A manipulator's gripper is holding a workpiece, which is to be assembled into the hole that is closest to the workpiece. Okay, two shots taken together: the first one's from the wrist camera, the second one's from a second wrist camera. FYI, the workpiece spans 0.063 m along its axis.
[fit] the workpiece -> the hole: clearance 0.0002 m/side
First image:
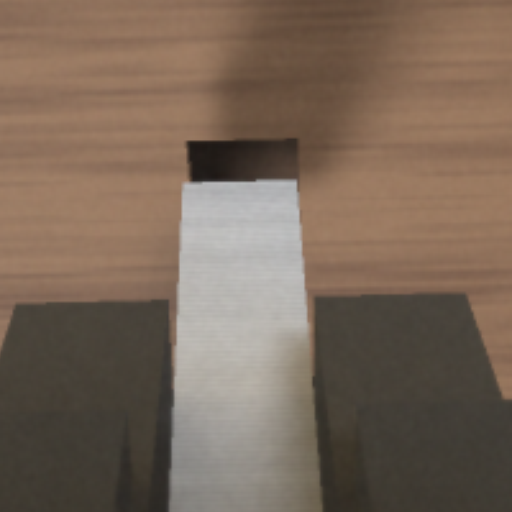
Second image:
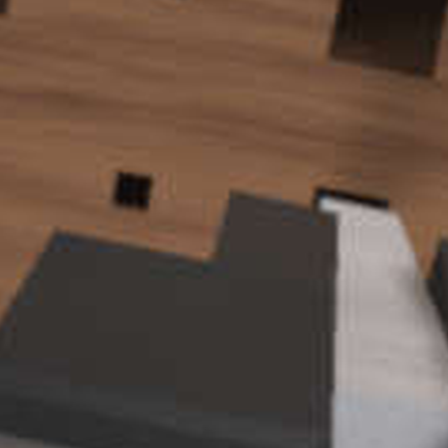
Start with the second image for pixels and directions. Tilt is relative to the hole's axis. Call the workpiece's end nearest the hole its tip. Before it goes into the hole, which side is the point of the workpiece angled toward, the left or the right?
It's angled toward the right.
